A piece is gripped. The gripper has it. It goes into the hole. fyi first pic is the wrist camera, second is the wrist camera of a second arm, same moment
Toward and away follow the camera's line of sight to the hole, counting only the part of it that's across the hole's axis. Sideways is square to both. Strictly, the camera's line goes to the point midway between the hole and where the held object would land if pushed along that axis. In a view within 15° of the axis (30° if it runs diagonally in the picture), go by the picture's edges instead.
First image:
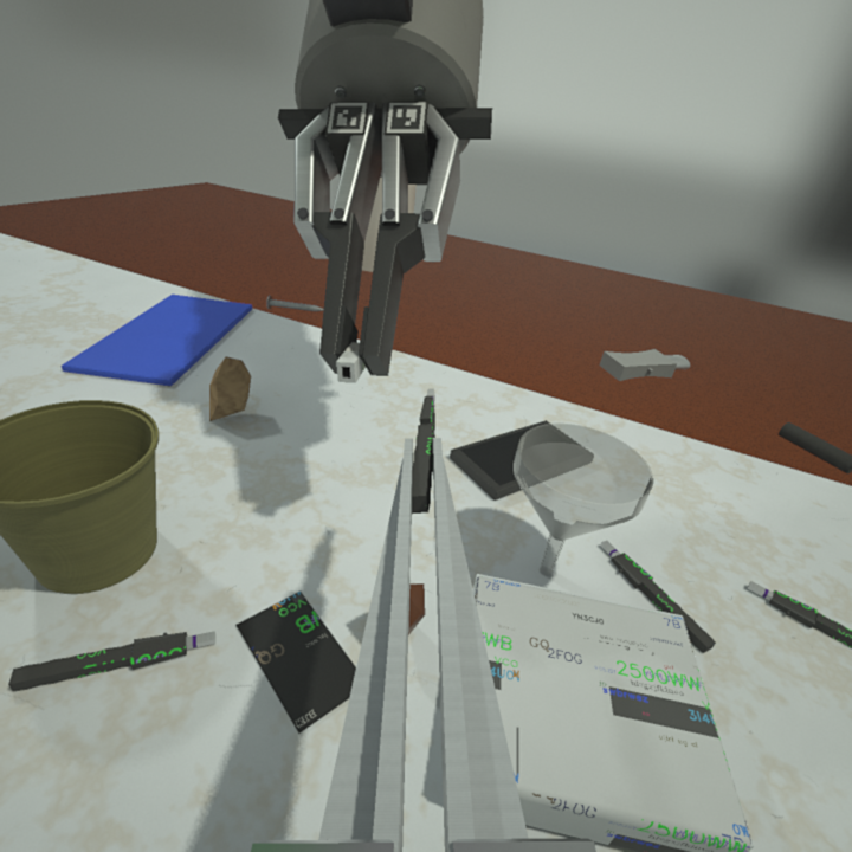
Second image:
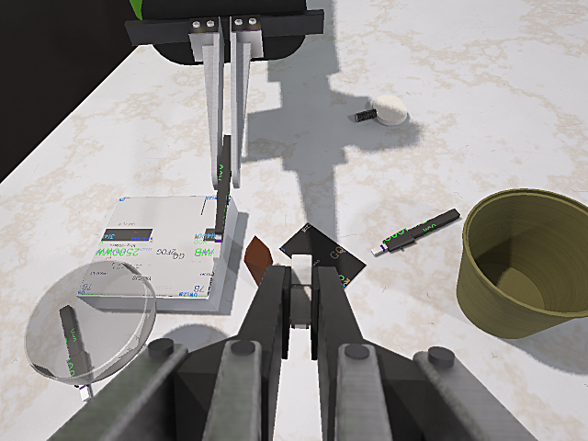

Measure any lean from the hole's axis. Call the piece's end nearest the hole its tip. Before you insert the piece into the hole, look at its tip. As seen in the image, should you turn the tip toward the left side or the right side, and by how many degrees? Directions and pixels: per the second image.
The left side, 3 degrees
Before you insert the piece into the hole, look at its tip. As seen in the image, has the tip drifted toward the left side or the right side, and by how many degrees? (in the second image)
The right side, 3 degrees
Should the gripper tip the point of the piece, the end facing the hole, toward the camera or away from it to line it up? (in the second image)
Away from it
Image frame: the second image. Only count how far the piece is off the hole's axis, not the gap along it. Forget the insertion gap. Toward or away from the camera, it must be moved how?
Toward the camera
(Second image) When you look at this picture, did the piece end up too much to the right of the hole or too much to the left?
left
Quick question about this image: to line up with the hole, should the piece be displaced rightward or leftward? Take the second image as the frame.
It should be displaced rightward.
